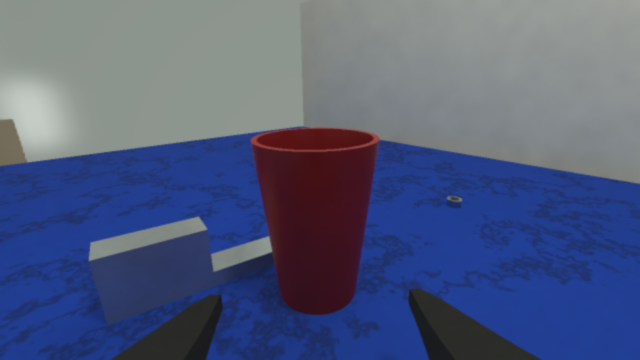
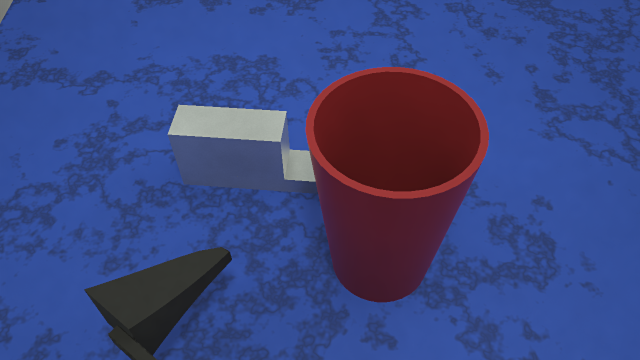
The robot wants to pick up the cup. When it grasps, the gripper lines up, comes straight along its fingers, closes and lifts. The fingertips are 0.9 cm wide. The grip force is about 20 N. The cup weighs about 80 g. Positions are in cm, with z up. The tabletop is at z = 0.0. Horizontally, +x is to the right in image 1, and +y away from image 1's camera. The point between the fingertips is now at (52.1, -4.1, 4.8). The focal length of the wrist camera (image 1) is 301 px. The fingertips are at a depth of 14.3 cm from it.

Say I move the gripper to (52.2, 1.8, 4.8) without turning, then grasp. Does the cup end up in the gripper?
Yes.

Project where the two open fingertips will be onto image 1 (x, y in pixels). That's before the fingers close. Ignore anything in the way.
(251, 237) and (385, 234)

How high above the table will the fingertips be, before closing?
4.8 cm

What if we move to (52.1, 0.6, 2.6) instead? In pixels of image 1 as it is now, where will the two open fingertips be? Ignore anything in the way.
(248, 278) and (385, 274)

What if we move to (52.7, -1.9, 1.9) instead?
(249, 315) and (403, 310)

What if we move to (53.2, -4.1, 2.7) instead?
(248, 334) and (426, 329)
